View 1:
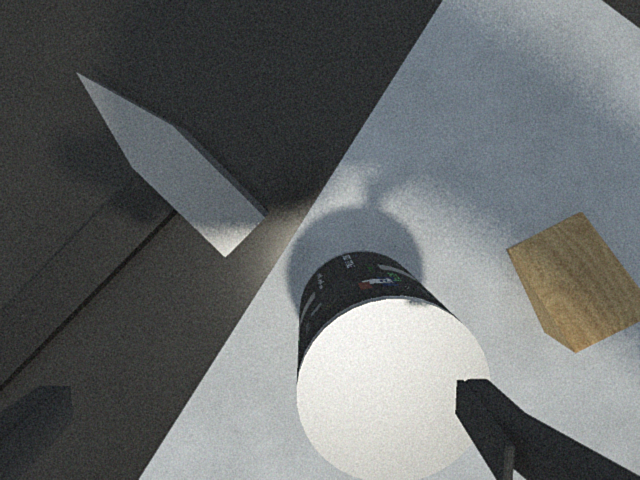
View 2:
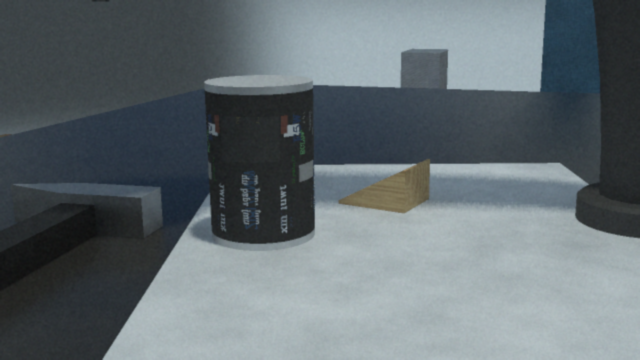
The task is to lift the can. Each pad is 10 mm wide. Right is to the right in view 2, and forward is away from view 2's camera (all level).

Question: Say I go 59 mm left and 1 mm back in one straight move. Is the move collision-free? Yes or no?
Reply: Yes
